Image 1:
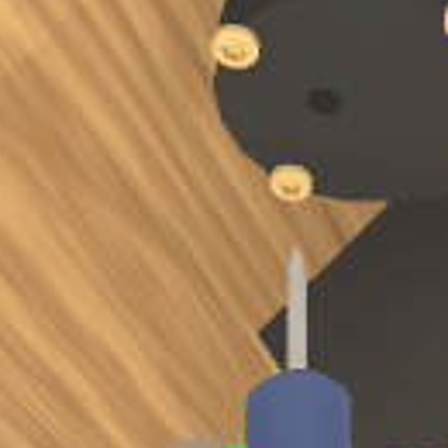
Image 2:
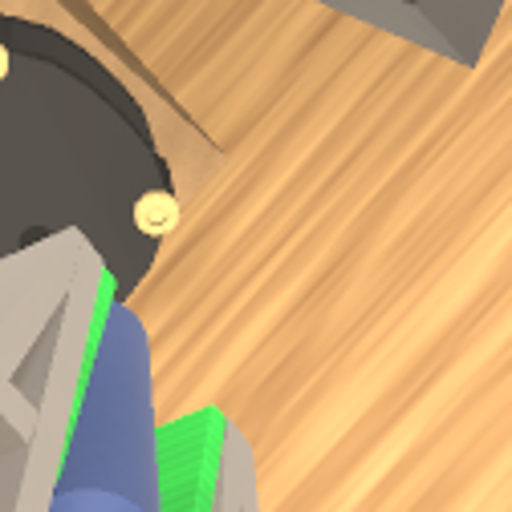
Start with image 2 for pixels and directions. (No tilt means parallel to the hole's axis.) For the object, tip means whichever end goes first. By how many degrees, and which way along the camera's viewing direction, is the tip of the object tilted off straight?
8° away from the camera
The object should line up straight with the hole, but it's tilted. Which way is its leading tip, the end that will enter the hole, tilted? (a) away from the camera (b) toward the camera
a
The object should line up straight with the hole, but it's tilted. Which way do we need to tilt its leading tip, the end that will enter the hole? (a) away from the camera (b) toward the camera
b
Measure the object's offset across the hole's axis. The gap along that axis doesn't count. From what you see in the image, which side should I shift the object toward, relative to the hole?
The left
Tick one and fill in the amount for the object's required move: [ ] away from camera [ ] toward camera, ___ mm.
Away from camera, 2.5 mm
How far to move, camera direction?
2.5 mm away from the camera.
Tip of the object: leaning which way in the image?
Right
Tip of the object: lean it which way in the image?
Left
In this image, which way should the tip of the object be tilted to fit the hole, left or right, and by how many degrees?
Left, 2 degrees
